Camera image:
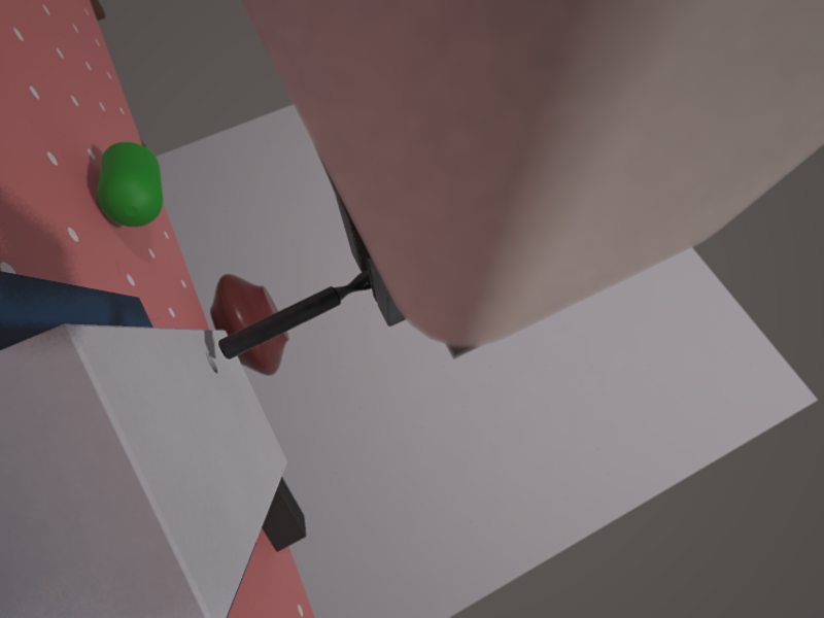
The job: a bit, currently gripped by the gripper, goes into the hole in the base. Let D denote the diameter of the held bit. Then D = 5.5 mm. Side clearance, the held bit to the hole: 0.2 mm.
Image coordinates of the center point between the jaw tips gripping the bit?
(397, 275)
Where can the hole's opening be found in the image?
(212, 361)
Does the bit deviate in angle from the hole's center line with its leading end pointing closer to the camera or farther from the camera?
Closer
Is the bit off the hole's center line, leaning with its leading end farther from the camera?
No
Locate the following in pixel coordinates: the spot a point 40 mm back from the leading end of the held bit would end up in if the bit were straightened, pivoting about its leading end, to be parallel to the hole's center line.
(369, 283)
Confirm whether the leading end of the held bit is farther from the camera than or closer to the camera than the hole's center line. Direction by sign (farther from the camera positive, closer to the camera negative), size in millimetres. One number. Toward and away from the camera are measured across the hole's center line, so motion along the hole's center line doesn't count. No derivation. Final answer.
1.9
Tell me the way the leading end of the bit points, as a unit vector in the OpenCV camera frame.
[-0.87, 0.45, -0.22]
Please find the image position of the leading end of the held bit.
(222, 350)
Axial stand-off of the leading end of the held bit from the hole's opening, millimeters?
2.9 mm
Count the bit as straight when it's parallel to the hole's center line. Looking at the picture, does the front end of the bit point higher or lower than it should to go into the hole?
lower
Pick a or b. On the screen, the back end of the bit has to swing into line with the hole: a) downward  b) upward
a
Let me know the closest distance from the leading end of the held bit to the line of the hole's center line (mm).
2.4 mm
